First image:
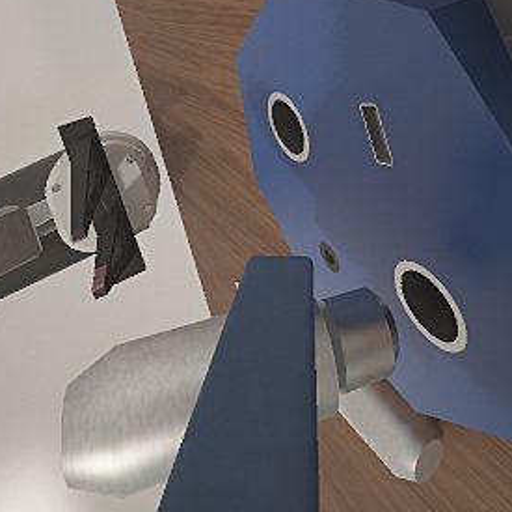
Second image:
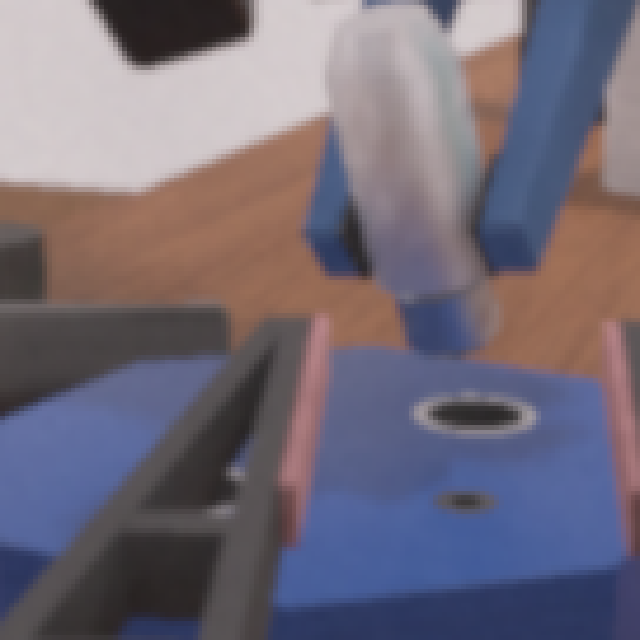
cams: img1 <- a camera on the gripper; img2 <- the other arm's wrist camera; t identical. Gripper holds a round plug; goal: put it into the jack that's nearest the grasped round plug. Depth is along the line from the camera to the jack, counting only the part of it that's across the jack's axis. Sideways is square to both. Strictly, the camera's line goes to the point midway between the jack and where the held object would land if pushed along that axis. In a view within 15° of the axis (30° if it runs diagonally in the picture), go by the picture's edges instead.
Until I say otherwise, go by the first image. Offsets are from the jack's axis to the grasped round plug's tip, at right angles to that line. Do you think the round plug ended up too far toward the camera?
Yes
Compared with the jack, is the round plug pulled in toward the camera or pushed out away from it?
Pulled in
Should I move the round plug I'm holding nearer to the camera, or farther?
I should move it farther.
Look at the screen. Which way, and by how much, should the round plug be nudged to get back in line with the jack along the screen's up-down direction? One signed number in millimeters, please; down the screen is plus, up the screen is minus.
+2 mm
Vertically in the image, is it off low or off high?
High
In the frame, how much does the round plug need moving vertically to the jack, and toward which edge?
2 mm, toward the bottom edge
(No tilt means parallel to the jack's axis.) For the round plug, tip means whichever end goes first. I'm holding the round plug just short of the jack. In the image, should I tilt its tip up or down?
Up
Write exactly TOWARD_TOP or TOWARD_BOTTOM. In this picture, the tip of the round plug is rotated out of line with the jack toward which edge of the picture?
TOWARD_BOTTOM
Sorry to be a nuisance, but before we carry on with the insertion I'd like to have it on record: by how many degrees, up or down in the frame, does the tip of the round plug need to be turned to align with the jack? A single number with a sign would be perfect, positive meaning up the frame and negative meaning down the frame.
+17°
